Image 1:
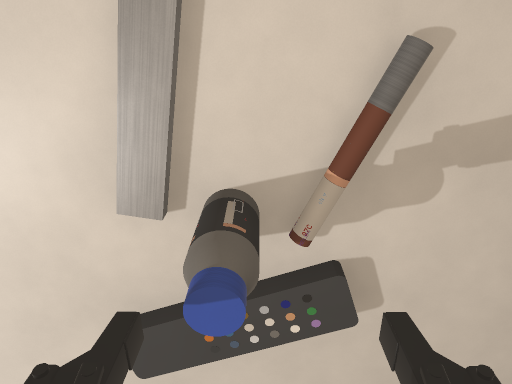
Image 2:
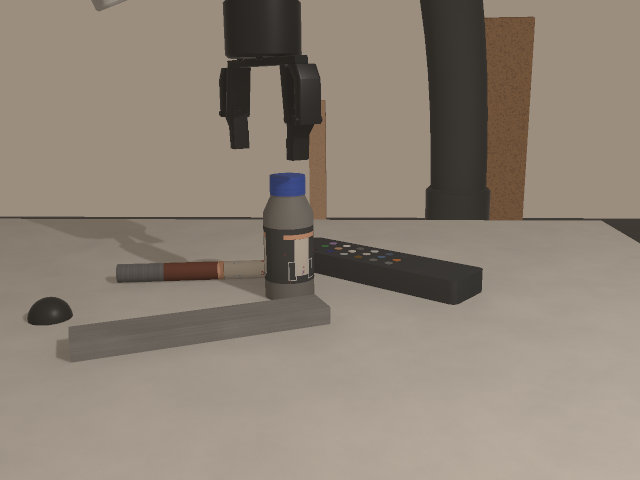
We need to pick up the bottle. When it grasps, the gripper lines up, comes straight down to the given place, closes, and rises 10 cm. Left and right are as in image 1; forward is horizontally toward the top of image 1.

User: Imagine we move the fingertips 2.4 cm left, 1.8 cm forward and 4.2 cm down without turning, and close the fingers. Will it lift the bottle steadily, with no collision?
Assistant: No.

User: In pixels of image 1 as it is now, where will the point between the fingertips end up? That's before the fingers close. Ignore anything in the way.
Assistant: (211, 233)

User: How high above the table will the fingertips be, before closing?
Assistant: 7.1 cm

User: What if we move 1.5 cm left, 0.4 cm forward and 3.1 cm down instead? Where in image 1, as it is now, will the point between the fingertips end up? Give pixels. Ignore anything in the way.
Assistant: (228, 269)

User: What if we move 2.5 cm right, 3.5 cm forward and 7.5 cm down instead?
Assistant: (305, 176)

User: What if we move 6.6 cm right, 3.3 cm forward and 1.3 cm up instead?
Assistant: (468, 277)

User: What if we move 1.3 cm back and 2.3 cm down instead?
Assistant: (260, 310)
